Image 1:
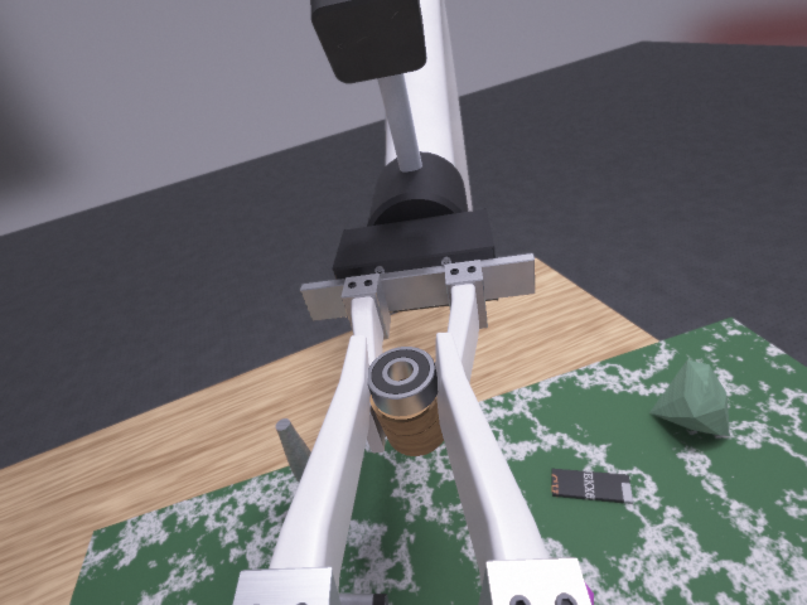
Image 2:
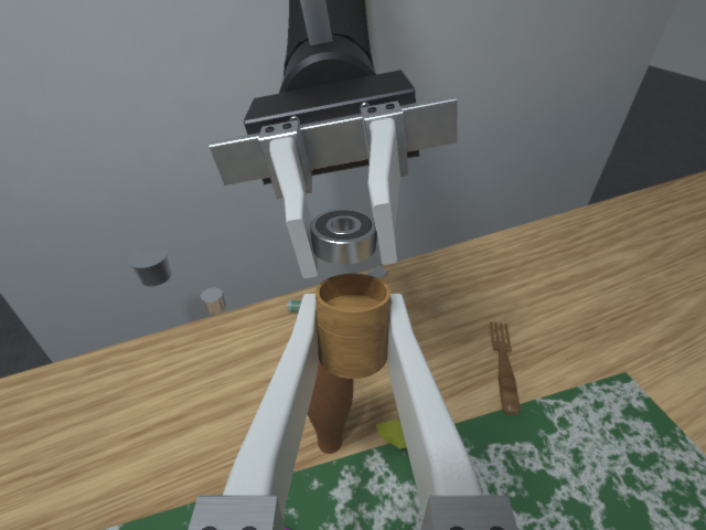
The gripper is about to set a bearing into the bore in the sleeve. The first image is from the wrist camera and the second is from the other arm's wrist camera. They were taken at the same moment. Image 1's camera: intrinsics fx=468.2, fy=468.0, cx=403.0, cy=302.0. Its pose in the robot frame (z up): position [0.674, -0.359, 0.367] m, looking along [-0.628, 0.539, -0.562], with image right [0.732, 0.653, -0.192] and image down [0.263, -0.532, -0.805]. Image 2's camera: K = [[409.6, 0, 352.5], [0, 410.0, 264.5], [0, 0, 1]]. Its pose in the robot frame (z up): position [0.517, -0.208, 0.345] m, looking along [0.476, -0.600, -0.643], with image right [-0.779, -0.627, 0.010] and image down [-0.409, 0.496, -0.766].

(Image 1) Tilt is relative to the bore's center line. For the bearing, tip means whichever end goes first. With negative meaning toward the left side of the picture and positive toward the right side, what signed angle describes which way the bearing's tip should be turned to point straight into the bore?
+3°
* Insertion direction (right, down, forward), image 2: [0.00, 0.89, 0.46]
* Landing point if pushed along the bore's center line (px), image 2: (344, 279)
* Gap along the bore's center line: 13.3 mm
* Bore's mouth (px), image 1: (404, 390)
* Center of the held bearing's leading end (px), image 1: (405, 388)
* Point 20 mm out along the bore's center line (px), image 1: (392, 357)
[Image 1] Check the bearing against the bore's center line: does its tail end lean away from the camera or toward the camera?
Away
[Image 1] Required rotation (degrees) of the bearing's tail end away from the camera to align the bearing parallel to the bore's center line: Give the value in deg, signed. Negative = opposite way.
-9
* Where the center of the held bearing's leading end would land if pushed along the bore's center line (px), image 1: (412, 408)
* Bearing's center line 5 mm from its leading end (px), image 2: (343, 232)
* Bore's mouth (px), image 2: (352, 291)
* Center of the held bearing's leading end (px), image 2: (344, 245)
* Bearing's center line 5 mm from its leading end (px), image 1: (402, 377)
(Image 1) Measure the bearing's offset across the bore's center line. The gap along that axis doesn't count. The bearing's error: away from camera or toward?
Toward the camera.
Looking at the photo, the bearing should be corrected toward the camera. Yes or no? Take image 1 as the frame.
No
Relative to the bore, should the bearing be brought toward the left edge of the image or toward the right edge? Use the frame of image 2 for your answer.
It should be brought toward the right edge.
